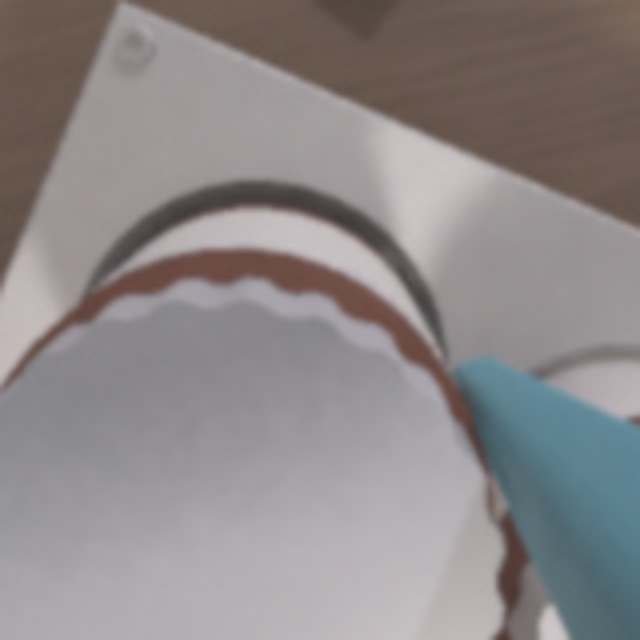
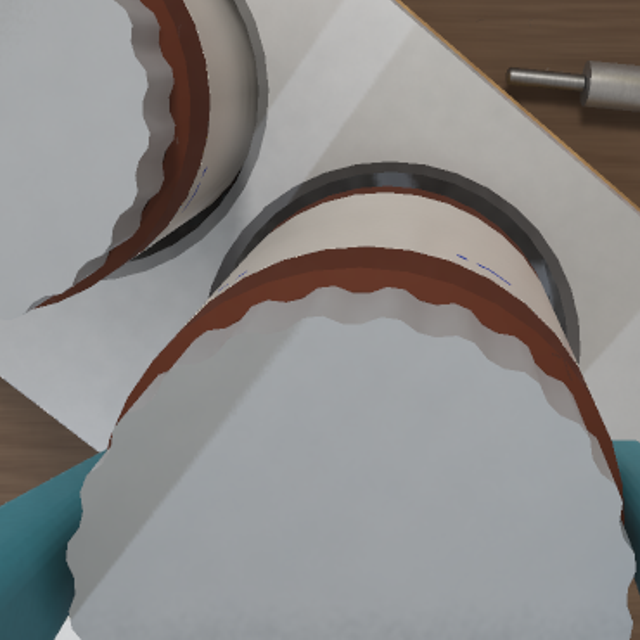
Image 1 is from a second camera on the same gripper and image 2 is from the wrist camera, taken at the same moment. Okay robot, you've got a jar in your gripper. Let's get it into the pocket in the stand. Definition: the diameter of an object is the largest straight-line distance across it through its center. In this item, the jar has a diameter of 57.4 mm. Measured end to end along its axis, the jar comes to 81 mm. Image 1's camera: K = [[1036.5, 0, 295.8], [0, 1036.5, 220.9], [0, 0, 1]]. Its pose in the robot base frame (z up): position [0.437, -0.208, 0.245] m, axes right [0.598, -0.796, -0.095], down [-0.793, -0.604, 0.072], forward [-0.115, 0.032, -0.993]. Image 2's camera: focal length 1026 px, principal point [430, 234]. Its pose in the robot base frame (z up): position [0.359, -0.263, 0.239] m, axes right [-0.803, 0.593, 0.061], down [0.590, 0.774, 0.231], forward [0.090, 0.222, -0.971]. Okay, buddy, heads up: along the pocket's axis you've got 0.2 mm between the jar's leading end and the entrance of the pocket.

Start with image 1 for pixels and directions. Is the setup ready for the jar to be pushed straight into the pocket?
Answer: Yes. It's lined up and straight, so push it straight in.

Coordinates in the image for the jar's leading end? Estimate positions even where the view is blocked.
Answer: [259, 370]

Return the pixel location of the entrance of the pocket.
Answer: [257, 369]

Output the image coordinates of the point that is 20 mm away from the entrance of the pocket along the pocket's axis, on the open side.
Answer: [250, 402]

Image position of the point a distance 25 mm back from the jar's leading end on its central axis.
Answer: [251, 412]

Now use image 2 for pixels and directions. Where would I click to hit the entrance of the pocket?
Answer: [391, 350]

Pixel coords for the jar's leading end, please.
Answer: [388, 349]

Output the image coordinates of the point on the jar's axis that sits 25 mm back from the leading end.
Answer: [381, 397]

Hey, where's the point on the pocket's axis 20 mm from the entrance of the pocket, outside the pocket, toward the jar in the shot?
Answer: [385, 387]

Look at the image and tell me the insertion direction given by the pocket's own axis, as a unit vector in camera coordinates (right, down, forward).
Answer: [0.00, -0.18, 0.98]

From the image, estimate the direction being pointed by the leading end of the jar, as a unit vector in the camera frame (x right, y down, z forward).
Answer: [0.01, -0.18, 0.98]

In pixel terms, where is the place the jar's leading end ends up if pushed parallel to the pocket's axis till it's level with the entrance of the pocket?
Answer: [388, 348]

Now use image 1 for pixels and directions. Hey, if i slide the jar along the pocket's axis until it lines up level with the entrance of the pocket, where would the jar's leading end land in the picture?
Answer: [259, 370]
